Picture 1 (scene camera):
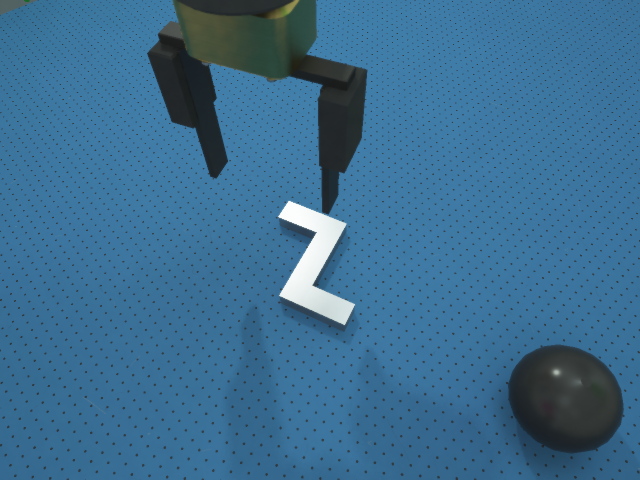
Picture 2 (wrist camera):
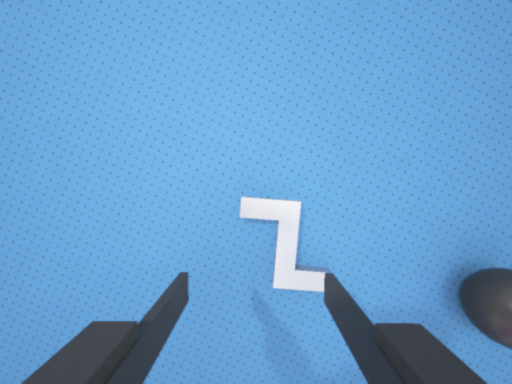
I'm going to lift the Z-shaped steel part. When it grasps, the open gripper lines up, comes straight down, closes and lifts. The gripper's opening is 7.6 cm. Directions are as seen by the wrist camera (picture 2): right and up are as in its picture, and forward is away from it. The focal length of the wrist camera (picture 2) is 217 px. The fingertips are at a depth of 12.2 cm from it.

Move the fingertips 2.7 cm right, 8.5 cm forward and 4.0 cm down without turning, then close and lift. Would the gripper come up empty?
Yes
